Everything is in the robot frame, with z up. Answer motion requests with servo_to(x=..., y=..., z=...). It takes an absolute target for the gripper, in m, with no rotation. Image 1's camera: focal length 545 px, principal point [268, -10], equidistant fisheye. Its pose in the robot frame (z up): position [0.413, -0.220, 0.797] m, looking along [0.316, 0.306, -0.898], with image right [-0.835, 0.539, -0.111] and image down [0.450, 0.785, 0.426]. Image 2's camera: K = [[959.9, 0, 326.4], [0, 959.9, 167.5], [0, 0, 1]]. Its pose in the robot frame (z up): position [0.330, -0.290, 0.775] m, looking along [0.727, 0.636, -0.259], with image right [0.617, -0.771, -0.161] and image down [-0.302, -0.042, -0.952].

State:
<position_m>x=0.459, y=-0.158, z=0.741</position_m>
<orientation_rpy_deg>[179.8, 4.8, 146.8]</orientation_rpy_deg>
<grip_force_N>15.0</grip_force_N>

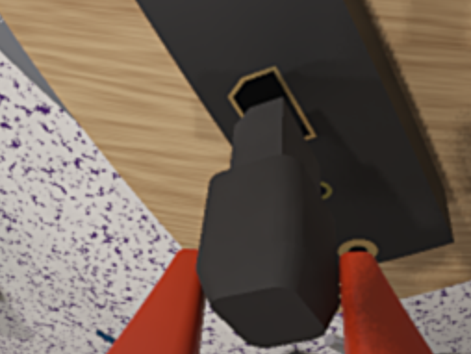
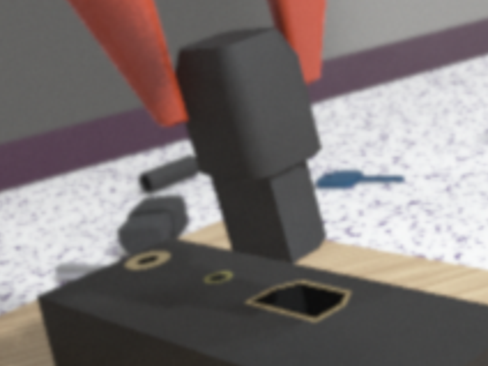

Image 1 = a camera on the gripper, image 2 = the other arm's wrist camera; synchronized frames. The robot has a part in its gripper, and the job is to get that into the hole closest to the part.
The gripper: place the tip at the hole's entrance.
servo_to(x=0.463, y=-0.157, z=0.727)
